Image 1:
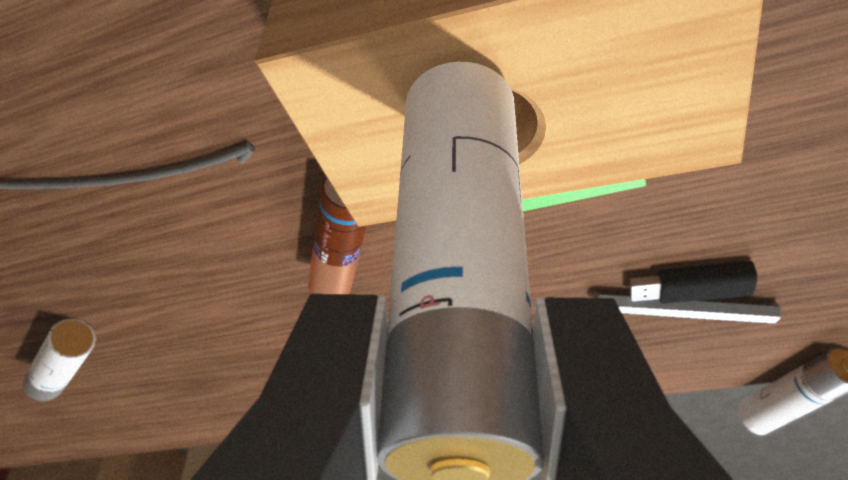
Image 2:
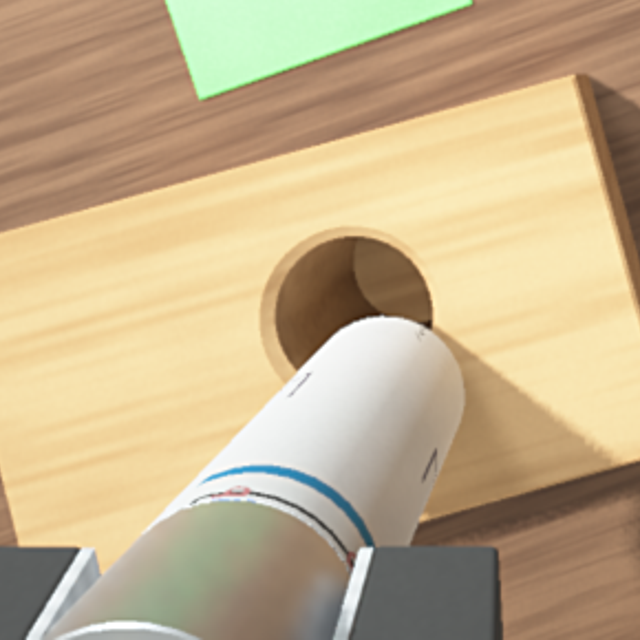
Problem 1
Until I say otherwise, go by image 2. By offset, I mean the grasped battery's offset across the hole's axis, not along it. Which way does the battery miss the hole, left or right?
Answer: right
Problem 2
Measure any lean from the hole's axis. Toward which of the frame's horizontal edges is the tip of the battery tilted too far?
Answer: Toward the top edge
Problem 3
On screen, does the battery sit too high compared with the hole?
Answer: No
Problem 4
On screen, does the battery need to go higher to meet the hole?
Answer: Yes
